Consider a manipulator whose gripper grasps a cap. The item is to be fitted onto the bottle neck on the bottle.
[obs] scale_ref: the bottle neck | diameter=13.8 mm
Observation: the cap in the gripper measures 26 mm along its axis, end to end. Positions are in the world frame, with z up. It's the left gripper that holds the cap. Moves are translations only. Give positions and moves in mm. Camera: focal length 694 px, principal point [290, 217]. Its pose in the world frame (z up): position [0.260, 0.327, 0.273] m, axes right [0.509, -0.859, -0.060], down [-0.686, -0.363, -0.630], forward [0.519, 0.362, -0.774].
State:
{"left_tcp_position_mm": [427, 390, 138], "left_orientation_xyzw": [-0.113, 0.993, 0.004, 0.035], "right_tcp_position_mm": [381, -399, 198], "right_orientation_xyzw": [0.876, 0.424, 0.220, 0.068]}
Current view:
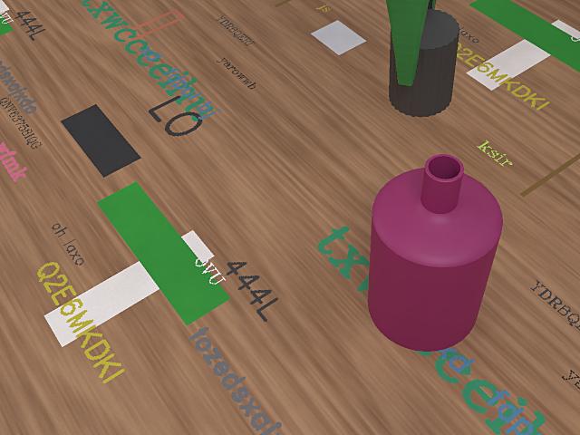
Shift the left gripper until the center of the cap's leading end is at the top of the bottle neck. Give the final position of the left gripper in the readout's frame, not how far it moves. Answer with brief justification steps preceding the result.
Now at [427, 390, 138]
Move by [1, -11, -30]
x: 427 + 1 = 428
y: 390 - 11 = 379
z: 138 - 30 = 108
Final answer: [428, 379, 108]
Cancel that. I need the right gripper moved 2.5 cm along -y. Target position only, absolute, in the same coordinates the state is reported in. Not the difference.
[381, -424, 198]
